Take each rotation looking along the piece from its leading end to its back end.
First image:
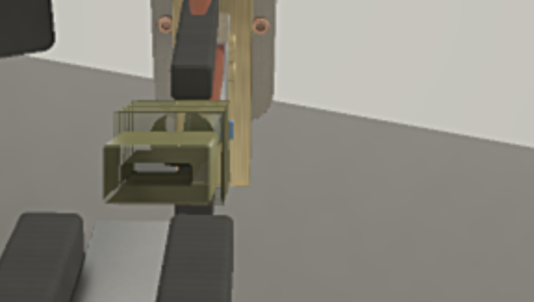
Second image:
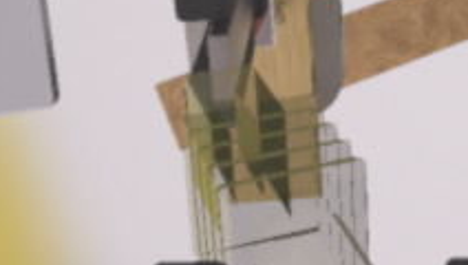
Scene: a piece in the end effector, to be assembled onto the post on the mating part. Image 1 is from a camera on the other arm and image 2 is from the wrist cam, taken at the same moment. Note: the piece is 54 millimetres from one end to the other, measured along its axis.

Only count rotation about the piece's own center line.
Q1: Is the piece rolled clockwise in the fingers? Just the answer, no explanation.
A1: No
